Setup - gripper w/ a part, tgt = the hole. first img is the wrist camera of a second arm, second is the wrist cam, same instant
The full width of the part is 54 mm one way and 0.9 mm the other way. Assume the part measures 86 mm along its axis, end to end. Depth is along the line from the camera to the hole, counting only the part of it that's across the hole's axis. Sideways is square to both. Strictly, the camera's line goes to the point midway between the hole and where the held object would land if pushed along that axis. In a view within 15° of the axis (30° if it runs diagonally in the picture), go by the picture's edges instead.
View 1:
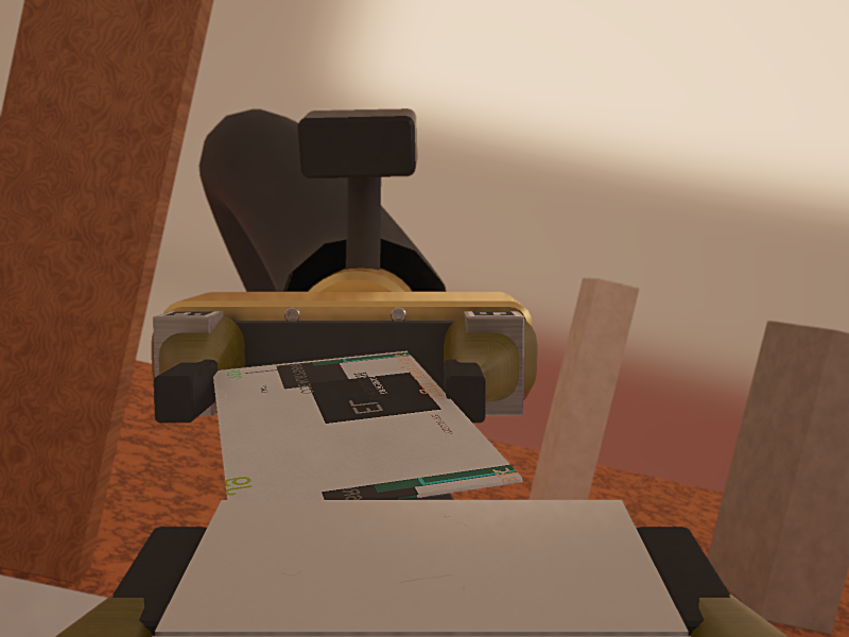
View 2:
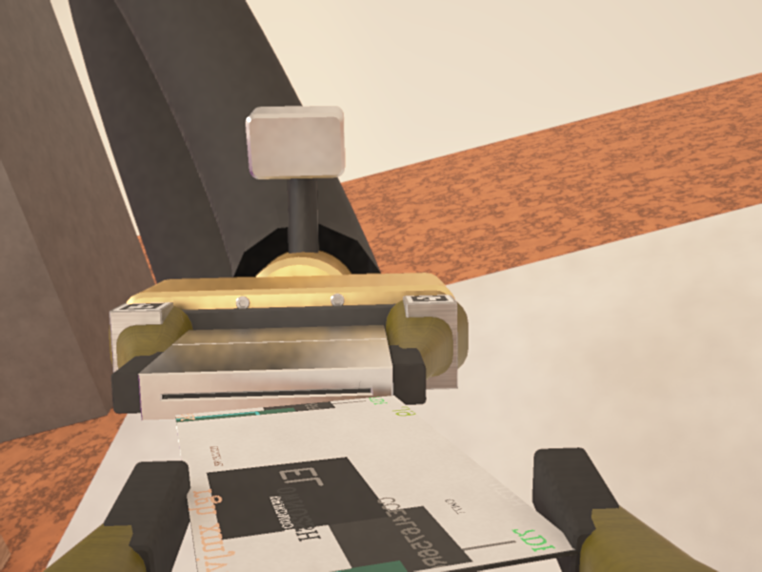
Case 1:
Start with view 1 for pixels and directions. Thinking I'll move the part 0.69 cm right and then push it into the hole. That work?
No. Swing the part's tail end 16° right, pivoting on its tip. Then make that move, and push it straight in.
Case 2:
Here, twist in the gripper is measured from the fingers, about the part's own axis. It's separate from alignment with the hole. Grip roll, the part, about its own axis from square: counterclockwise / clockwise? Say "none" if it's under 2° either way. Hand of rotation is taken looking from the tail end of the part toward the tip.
none
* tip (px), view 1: (383, 501)
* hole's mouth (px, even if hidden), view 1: (421, 533)
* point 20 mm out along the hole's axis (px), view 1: (421, 480)
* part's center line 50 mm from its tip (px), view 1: (335, 406)
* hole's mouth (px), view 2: (266, 394)
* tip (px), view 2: (289, 406)
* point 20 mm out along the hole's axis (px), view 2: (256, 418)
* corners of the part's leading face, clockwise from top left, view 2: (181, 414), (388, 396), (388, 399), (181, 418)
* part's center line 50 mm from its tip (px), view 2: (341, 482)
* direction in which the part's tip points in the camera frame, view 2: [-0.30, -0.12, 0.95]
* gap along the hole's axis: 1.16 cm
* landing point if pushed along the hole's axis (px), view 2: (293, 393)
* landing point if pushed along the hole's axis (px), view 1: (380, 533)
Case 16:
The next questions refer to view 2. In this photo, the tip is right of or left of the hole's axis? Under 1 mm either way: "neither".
right
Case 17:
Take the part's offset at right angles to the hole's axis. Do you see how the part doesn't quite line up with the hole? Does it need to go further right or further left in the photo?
It needs to go further left.
